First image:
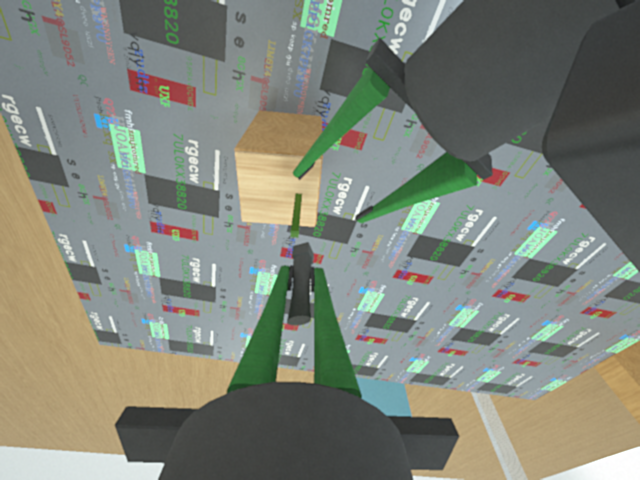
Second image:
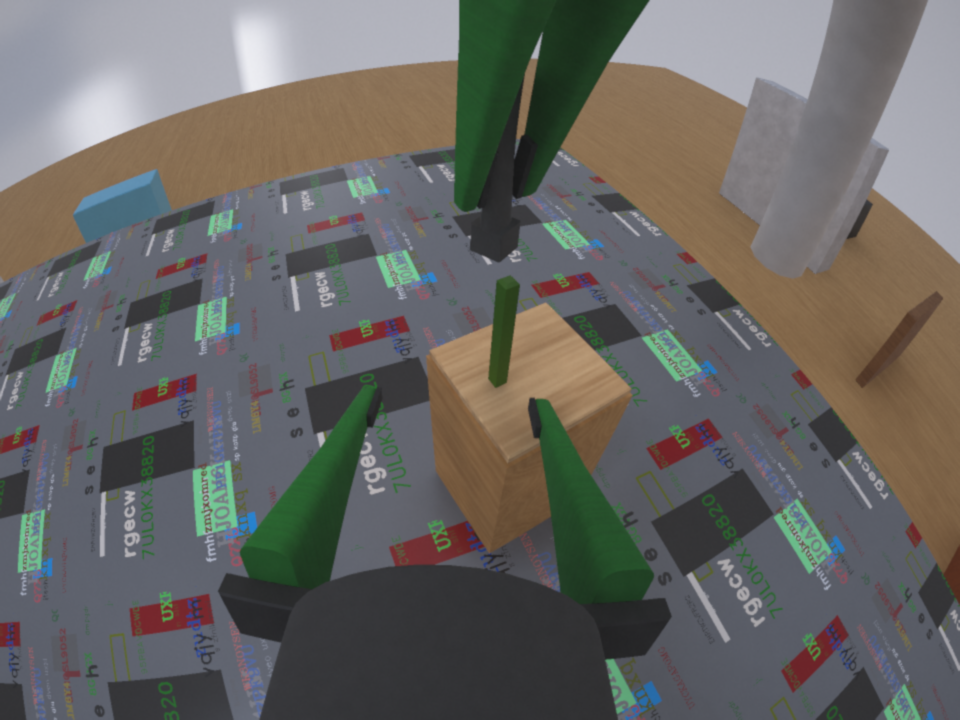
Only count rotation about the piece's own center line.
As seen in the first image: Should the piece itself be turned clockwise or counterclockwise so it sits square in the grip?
Clockwise
